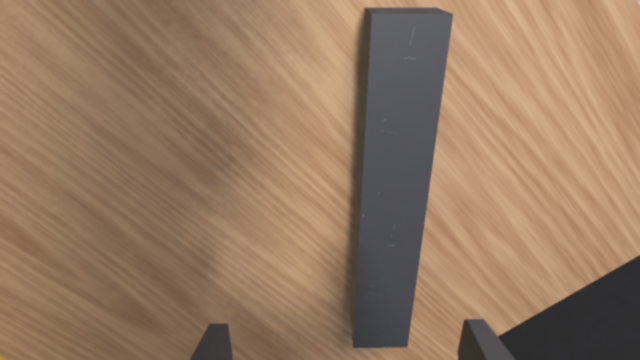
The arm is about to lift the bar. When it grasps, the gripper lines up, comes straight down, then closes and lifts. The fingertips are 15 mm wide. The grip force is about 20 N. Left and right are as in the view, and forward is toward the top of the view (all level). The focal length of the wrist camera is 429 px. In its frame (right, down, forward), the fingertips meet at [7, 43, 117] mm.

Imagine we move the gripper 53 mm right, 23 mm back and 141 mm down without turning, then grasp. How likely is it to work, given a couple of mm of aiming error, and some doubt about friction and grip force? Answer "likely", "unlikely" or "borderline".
borderline

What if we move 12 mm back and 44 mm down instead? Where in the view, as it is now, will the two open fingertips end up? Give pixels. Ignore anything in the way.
[253, 271] and [419, 268]

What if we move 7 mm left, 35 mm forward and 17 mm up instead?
[165, 282] and [480, 277]
